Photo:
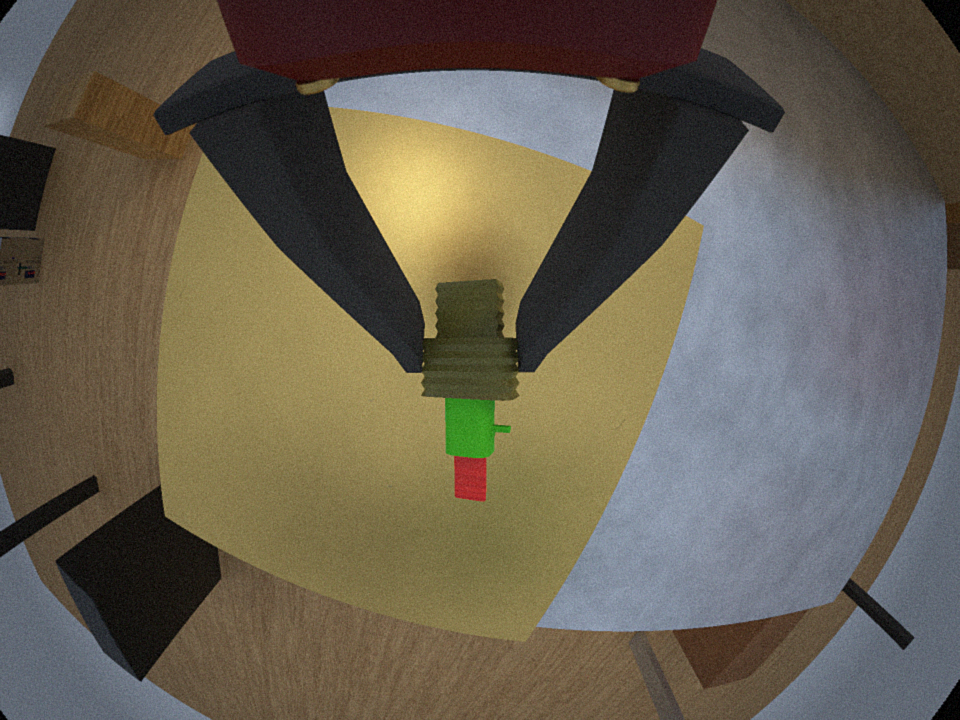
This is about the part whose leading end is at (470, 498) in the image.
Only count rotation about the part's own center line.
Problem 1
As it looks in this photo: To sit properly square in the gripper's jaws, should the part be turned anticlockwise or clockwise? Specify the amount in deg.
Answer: 20° anticlockwise
